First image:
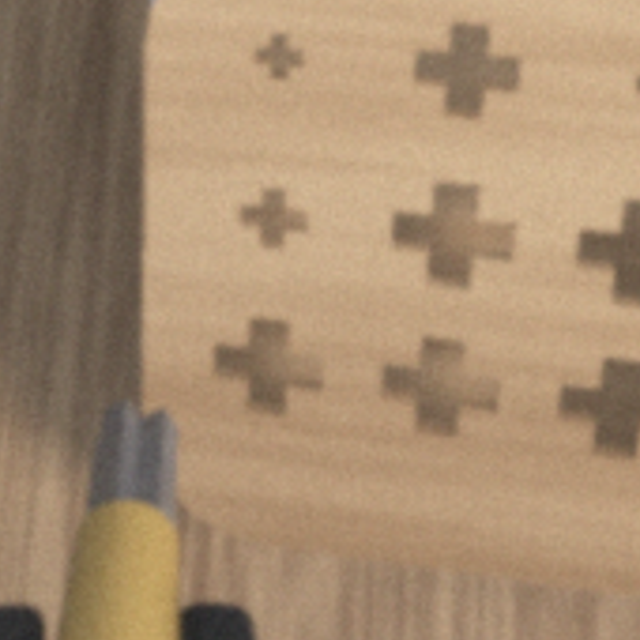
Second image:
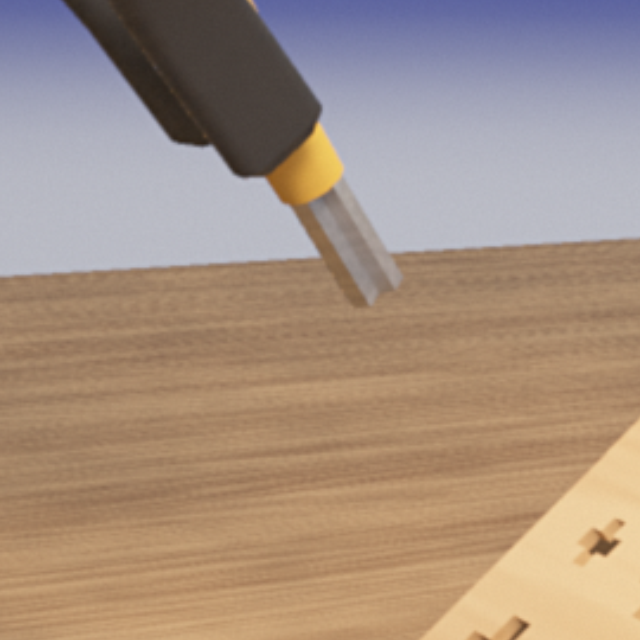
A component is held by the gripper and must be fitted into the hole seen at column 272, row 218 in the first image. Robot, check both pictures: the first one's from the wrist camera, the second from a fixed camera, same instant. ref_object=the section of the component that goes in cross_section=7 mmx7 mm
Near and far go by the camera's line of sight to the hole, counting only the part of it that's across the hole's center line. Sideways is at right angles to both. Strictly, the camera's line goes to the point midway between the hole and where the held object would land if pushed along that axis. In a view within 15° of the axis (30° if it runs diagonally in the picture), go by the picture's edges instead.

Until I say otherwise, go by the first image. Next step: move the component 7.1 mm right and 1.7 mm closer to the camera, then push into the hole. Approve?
Not yet. Swing the component's tail end 7° left and 7° farther from the camera, pivoting on its tip. Twist it 32° clockwise, as seen from its tail end. Then make that move, and guide it straight in.
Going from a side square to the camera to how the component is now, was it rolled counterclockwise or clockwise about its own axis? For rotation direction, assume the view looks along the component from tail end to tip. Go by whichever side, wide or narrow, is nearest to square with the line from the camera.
Counterclockwise
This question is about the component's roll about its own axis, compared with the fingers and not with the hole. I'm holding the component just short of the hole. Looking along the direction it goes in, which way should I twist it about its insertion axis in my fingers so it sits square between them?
Clockwise
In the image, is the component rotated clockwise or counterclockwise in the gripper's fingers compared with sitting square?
counterclockwise
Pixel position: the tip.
[136, 433]
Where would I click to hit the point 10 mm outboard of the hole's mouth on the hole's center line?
[262, 264]
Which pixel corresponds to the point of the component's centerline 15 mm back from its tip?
[127, 542]
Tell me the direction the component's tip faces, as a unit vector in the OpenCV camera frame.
[0.06, -0.27, 0.96]
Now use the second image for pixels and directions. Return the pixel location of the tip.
[375, 288]
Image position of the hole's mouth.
[598, 542]
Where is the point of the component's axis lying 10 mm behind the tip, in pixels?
[334, 220]
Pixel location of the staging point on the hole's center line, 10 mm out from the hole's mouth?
[551, 483]
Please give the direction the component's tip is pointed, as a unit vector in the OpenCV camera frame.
[0.42, 0.75, 0.52]
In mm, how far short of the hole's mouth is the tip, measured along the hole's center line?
39.8 mm
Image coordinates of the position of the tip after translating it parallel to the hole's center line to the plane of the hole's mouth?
[569, 529]
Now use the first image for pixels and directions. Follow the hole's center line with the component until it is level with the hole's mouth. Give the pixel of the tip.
[206, 213]
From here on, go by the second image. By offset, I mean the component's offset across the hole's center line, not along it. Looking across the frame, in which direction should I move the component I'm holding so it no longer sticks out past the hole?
To the right.
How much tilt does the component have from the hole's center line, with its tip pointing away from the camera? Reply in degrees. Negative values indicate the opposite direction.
7
